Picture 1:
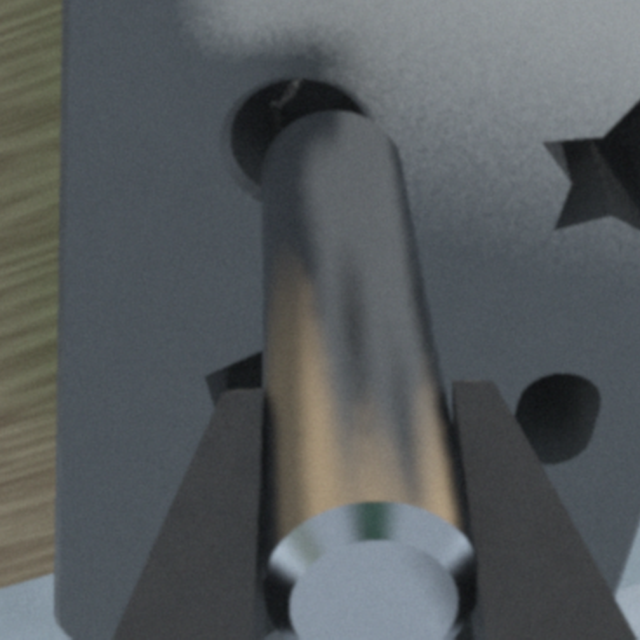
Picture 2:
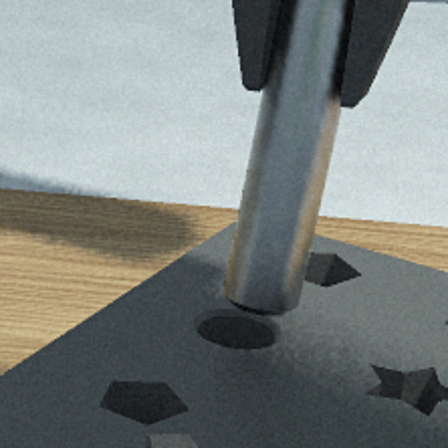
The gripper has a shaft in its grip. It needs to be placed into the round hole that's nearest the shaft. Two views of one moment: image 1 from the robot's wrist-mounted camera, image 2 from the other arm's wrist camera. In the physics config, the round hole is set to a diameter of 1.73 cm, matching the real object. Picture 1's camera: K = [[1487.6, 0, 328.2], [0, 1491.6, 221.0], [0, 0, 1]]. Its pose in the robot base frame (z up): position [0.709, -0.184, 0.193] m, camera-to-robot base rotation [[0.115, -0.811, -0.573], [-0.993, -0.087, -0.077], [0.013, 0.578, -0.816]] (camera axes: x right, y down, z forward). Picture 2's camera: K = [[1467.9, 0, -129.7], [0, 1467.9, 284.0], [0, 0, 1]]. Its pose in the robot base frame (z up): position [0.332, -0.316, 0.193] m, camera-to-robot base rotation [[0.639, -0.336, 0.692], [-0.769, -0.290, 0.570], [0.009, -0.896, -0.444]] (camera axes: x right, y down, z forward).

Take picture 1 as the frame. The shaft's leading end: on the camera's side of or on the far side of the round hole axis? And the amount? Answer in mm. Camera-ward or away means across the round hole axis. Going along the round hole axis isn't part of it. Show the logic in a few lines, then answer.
Picture 1: leading end at (331, 168), round hole at (299, 144)
Picture 2: leading end at (258, 305), round hole at (237, 328)
Let g be the gap along the axis, d the offset away from picture 1's camera, and s the offset to the right in picture 1
s ≈ 3.8 mm
In picture 1 it looks 2.7 mm out along the axis: 0.54 g + 0.84 d - 0.02 s = 2.7
In picture 2 it looks 5.8 mm out along the axis: 0.89 g - 0.43 d - 0.13 s = 5.8
Solving: g = 6.6 mm, d = -0.9 mm
Answer: camera's side, 0.9 mm
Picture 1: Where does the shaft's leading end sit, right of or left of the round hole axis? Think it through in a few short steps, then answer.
Leading end at (331, 168), round hole at (299, 144)
Gap along the axis ≈ 6.7 mm
Pushed straight in, it lands at (330, 138)
Its miss has a component of 31.1 px right
Scale that way ≈ 8.12 px/mm
Offset = 31.1 / 8.12 = 3.8 mm
Answer: right
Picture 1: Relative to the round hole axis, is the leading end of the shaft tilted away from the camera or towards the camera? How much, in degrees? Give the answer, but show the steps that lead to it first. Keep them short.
If it were straight, the shaft would be seen about 33° from end-on
It's seen about 26° from end-on
Its back end leans 33 - 26 = 7° towards the camera, so its leading end points away from the camera
Answer: away, 7°
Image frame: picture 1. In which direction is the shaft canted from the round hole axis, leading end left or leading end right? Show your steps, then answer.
Leading end at (331, 168)
50 mm back along its center line: (355, 415)
If it were straight, that would be at (339, 467)
The difference has a component of 15.7 px right
At about 11.01 px/mm, that's 15.7 / 11.01 = 1.4 mm
Its back end leans asin(1.4 / 50) = 2° that way, so its leading end points left
Answer: left
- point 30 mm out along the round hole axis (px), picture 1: (299, 295)
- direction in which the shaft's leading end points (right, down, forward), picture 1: [-0.04, -0.47, 0.88]
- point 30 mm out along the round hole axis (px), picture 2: (253, 206)
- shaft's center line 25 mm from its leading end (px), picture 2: (281, 198)
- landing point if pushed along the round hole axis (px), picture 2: (255, 331)
